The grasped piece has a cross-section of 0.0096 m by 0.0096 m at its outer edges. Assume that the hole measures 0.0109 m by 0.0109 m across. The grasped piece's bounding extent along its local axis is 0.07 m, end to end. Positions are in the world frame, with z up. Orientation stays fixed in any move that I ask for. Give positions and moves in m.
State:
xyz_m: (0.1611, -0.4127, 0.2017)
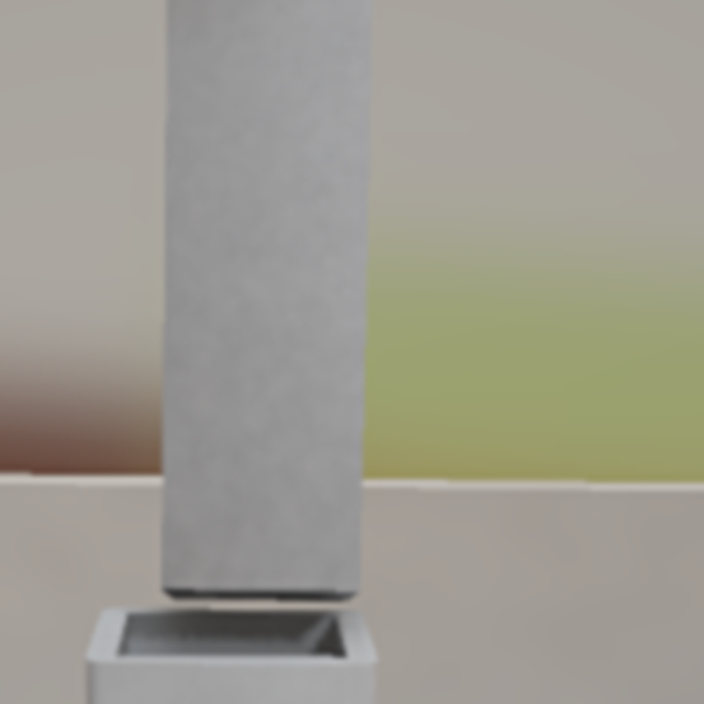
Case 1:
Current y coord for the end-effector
-0.4127
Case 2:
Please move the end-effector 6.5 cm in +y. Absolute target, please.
(0.1611, -0.3477, 0.2017)
